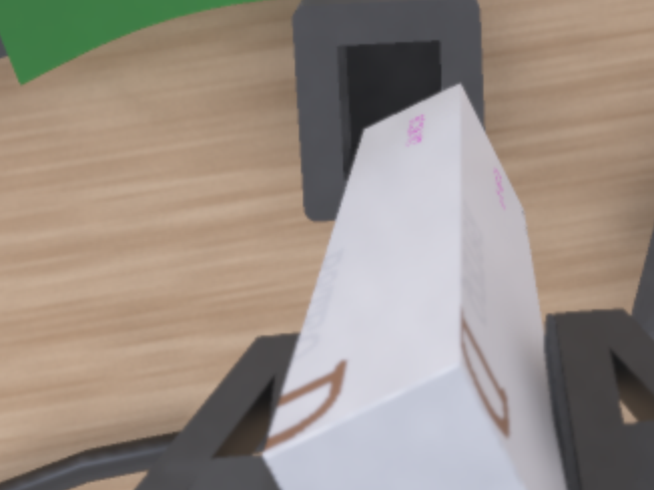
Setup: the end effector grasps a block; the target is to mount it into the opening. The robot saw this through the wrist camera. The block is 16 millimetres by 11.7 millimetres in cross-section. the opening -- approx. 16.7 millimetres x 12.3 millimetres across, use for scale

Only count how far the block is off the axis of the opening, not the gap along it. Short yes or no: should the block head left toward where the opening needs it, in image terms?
Yes
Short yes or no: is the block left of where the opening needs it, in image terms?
No
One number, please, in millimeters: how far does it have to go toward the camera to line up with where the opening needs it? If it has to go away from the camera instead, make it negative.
+3.2 mm
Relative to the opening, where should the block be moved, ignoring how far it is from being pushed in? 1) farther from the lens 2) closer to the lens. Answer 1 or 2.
2
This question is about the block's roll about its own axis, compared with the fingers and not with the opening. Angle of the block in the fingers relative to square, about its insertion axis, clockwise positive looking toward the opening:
-24°
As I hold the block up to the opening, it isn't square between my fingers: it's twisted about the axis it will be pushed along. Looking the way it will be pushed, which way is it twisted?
Counterclockwise
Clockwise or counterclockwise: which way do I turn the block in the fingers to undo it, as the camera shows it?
clockwise
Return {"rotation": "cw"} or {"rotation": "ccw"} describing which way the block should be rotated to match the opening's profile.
{"rotation": "cw"}
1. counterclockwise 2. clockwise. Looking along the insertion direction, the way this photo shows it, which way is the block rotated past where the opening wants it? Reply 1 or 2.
1
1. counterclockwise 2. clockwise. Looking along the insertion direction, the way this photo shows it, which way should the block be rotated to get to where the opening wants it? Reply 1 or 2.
2
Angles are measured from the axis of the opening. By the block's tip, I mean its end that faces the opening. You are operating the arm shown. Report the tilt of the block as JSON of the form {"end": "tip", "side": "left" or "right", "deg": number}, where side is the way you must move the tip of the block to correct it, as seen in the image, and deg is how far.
{"end": "tip", "side": "left", "deg": 2}
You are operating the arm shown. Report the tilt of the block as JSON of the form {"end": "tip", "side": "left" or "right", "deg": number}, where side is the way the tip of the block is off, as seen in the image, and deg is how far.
{"end": "tip", "side": "right", "deg": 2}
